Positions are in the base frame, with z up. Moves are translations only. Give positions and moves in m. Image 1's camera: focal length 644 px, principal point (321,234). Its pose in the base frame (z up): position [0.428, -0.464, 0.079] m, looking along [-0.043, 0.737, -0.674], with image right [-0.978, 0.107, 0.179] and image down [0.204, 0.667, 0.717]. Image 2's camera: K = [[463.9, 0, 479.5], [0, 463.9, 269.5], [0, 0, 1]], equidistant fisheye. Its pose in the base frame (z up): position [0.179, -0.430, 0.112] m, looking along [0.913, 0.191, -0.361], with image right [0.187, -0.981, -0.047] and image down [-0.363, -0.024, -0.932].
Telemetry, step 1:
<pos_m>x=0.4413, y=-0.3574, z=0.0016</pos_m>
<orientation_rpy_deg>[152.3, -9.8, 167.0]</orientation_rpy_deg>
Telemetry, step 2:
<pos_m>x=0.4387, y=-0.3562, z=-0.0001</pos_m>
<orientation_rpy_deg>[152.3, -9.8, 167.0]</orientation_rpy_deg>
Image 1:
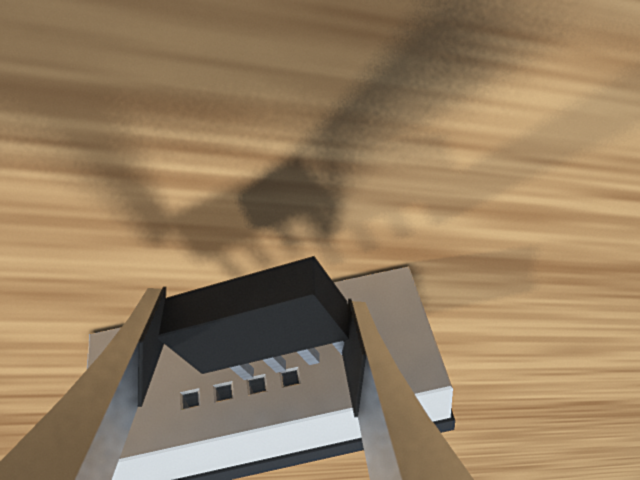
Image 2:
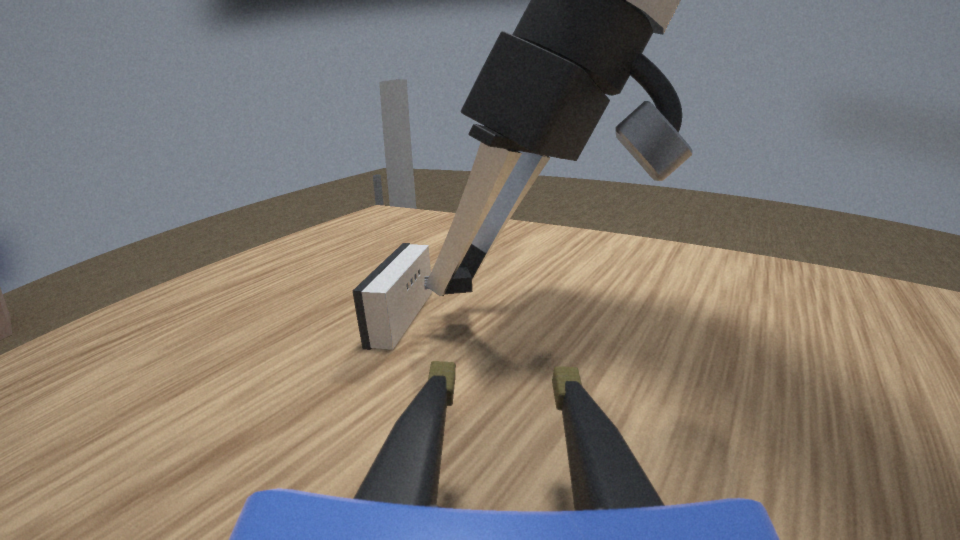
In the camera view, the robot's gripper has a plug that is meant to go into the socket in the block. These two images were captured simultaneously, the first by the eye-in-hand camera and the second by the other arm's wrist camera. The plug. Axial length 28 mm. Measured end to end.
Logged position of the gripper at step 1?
x=0.4413, y=-0.3574, z=0.0016
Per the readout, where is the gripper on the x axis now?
0.4387
